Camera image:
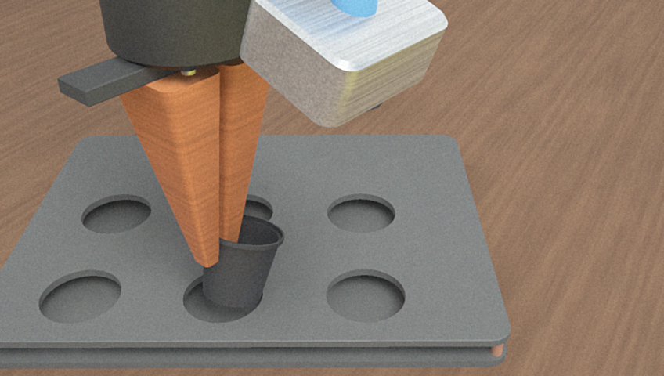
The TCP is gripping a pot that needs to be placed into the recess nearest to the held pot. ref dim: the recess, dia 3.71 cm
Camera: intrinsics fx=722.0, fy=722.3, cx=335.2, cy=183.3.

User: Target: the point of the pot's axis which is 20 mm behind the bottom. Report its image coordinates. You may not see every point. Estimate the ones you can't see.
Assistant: (239, 253)

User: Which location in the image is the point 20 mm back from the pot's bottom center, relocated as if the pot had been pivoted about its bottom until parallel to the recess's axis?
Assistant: (228, 259)

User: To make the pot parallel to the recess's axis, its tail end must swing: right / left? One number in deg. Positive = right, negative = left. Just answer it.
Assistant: -15

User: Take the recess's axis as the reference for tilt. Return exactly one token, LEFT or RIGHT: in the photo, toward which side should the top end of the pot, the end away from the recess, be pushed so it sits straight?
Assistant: LEFT

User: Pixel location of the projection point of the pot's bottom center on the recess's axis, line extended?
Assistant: (222, 286)

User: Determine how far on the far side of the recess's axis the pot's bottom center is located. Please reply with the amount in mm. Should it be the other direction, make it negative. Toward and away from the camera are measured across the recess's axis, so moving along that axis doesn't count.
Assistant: -5.3

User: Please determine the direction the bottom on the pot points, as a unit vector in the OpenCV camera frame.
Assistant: [-0.21, 0.94, 0.29]

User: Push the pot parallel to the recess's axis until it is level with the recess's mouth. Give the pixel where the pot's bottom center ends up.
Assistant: (232, 301)

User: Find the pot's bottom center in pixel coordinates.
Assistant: (231, 293)

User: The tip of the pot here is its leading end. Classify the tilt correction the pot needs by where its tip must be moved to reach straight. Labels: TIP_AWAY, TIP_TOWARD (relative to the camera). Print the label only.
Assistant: TIP_AWAY

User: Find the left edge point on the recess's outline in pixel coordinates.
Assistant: (182, 300)

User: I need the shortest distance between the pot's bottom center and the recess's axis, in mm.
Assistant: 6.6
